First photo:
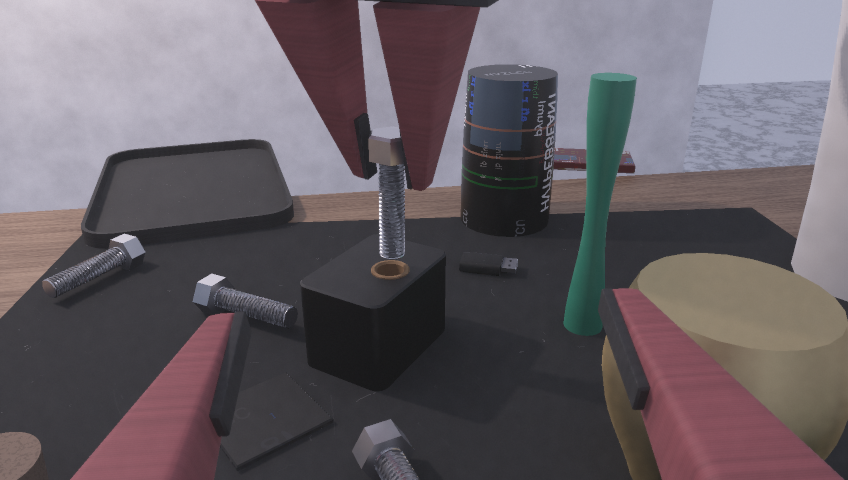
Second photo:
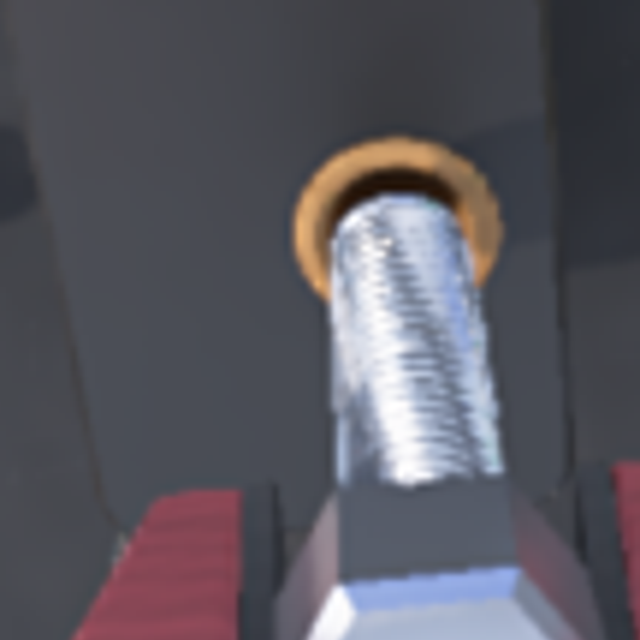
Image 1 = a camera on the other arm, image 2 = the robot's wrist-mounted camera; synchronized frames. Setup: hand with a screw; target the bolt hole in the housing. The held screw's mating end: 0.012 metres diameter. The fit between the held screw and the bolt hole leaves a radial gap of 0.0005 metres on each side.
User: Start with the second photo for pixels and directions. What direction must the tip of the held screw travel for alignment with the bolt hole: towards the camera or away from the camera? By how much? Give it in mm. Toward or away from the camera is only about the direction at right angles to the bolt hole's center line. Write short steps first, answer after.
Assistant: The second photo: tip at (400, 255), bolt hole at (398, 236)
The first photo: tip at (392, 254), bolt hole at (390, 268)
Let g be the gap along the axis, d the offset away from the second photo's camera, and s the offset to the right in the second photo
s ≈ 0.1 mm
In the second photo it looks 1.6 mm out along the axis: 0.47 g + 0.88 d = 1.6
In the first photo it looks 6.5 mm out along the axis: 0.88 g - 0.38 d - 0.28 s = 6.5
Solving: g = 6.7 mm, d = -1.7 mm
=> away, 1.7 mm

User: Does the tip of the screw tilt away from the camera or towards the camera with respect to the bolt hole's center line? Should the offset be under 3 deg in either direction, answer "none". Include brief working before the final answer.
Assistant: Tip at (400, 255)
50 mm back along its center line: (434, 627)
If it were straight, that would be at (419, 628)
The difference has a component of 0.3 px towards the camera
At about 12.39 px/mm, that's 0.3 / 12.39 = 0.0 mm
Its tail end leans asin(0.0 / 50) = 0° that way
=> none
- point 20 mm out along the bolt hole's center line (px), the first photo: (389, 229)
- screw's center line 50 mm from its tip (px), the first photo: (391, 151)
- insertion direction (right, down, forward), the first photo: [0.00, 0.90, 0.43]
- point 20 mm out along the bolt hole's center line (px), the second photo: (404, 355)
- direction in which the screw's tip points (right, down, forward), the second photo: [-0.06, -0.48, 0.87]
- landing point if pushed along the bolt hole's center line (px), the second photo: (398, 218)
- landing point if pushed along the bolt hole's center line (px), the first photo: (392, 266)
